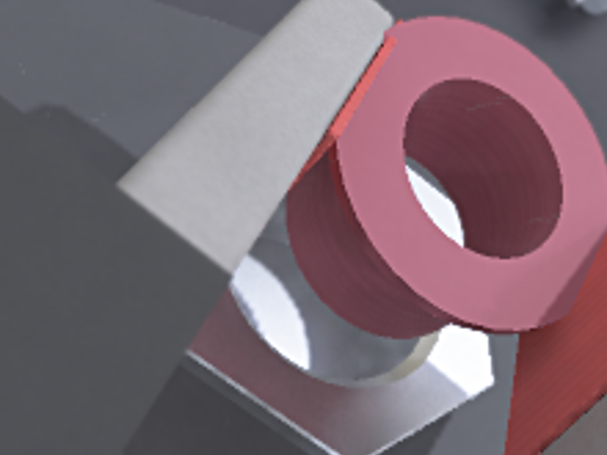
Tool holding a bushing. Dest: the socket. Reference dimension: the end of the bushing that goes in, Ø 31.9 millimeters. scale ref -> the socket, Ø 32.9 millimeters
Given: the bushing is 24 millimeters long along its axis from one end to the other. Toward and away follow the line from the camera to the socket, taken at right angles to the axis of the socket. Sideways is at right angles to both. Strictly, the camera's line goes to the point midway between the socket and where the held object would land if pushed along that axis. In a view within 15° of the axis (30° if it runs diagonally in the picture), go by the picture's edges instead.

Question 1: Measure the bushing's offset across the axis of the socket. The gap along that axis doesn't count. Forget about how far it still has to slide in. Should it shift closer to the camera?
Yes

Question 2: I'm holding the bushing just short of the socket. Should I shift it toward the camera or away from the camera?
I should shift it toward the camera.

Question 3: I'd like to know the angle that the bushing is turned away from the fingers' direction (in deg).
61°

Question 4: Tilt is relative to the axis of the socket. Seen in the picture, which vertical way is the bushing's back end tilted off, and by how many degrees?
Down, 5°

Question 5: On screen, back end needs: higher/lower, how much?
Higher, 5°

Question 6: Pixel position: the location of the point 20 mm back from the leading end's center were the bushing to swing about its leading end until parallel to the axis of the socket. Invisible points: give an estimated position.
(472, 157)

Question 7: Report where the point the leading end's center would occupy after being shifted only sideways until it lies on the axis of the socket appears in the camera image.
(383, 231)

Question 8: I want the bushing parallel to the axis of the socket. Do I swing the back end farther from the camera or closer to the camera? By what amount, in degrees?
farther, 7°

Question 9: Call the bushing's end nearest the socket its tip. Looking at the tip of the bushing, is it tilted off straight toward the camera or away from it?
Away

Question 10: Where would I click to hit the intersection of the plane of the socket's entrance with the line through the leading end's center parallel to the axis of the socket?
(347, 264)

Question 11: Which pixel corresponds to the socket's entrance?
(341, 267)

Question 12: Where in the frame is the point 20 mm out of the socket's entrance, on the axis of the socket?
(418, 201)

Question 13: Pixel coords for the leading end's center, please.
(389, 228)
